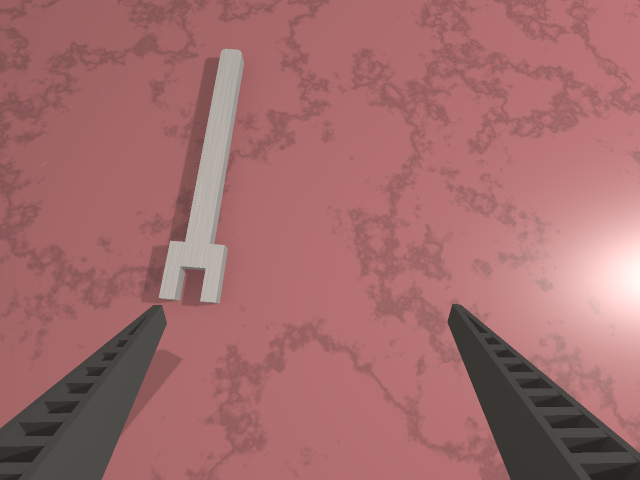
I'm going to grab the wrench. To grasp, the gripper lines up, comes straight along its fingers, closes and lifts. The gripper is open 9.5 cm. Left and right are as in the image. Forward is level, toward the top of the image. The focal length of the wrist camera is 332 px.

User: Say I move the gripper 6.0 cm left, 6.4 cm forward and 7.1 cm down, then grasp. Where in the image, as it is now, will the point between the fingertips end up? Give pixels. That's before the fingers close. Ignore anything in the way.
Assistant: (207, 207)

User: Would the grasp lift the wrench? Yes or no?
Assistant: Yes

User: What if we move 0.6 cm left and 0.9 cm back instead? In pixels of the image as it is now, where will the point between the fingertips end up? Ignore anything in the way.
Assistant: (290, 341)

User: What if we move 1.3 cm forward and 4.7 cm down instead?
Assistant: (309, 291)

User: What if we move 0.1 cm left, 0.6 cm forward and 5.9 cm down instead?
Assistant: (307, 308)

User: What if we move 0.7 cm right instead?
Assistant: (329, 313)
